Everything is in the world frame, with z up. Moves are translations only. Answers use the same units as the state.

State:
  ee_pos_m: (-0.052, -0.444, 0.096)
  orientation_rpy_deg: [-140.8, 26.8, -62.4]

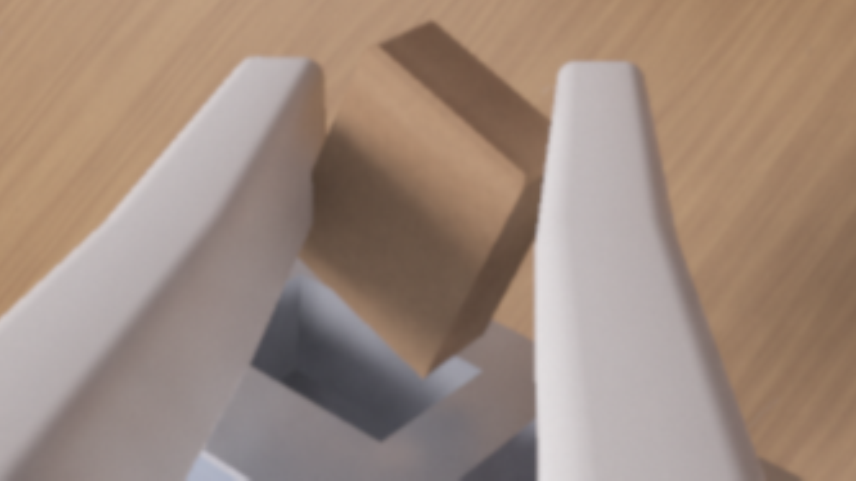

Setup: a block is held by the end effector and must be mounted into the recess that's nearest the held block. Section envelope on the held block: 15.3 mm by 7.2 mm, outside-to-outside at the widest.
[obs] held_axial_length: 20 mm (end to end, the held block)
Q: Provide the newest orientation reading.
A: [-140.8, 26.8, -62.4]

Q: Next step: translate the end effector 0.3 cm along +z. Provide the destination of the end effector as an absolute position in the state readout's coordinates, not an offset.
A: (-0.052, -0.444, 0.099)
